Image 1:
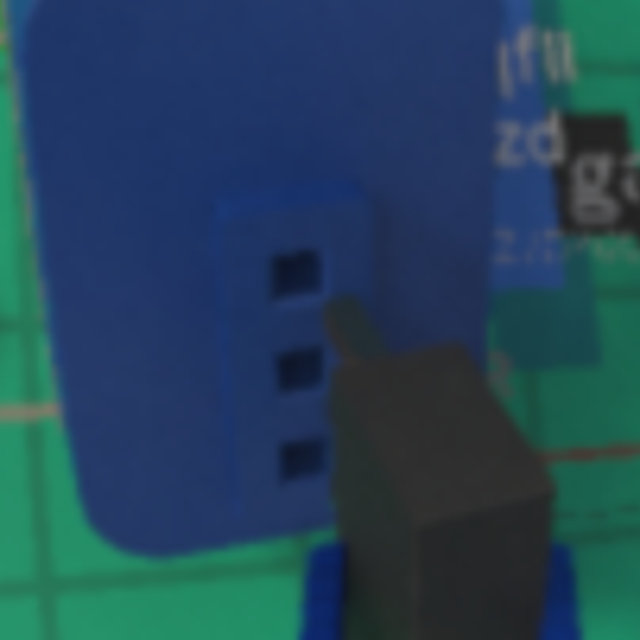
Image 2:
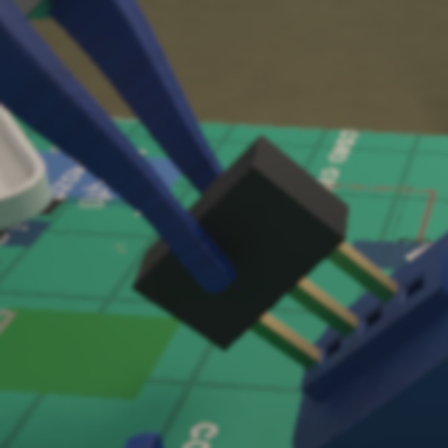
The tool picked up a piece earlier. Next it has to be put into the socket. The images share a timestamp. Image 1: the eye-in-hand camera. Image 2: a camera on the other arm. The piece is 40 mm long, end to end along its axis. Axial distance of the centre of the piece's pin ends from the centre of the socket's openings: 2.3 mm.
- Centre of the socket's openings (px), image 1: [303, 374]
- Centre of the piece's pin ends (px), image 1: [341, 401]
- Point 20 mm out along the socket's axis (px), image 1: [352, 480]
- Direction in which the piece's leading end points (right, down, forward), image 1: [-0.37, -0.59, 0.72]
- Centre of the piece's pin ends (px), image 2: [352, 328]
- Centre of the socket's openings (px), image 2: [370, 318]
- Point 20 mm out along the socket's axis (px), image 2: [302, 256]
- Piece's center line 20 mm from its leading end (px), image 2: [276, 271]
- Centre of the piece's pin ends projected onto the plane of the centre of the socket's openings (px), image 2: [359, 335]
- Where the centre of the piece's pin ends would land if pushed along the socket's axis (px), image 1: [335, 389]
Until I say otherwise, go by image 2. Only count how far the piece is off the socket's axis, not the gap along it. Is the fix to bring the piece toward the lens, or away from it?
Away from the lens, 1.8 mm.
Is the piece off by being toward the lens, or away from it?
Toward the lens, 1.8 mm.
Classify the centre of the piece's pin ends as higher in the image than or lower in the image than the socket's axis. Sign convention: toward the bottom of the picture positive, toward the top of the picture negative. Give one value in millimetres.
4.1
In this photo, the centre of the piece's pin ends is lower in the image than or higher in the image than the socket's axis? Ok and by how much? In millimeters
4.1 mm lower
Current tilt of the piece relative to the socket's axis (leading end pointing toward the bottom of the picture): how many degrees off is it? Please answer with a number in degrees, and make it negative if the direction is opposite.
-5
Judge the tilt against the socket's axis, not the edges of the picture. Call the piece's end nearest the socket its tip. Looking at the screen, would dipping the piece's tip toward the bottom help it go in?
Yes
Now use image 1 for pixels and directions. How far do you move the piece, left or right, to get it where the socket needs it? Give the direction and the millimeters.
2.5 mm left
